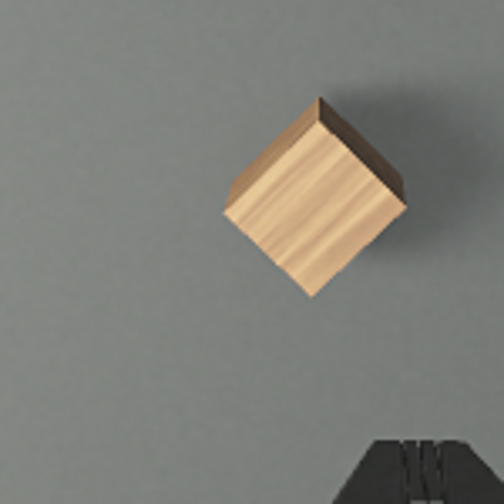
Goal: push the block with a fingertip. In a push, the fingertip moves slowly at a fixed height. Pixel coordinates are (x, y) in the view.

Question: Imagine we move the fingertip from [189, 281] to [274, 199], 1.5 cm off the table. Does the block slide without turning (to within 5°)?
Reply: No.
